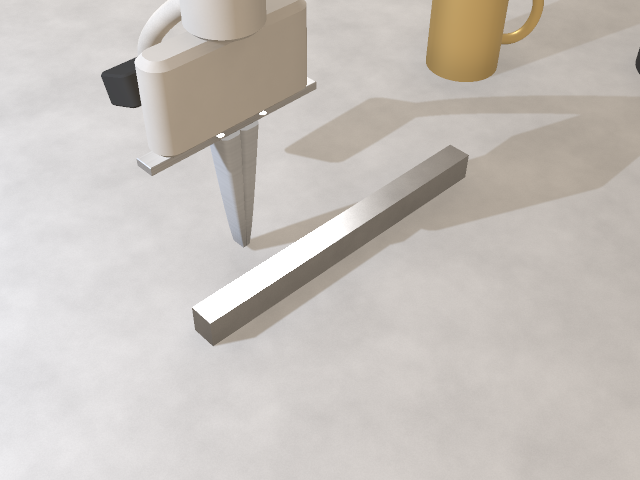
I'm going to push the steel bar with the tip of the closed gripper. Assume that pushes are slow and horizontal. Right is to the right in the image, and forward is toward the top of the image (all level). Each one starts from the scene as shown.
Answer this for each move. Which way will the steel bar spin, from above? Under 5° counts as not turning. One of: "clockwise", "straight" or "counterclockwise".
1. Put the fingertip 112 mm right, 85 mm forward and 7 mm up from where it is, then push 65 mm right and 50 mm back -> clockwise
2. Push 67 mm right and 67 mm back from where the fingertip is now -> counterclockwise
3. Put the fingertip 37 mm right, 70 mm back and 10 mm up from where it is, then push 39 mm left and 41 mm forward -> clockwise
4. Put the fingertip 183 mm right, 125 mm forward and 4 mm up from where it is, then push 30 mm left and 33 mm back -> straight
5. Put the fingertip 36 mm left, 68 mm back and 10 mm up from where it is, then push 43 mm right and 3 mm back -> counterclockwise
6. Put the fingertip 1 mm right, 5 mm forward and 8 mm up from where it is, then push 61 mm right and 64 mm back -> counterclockwise
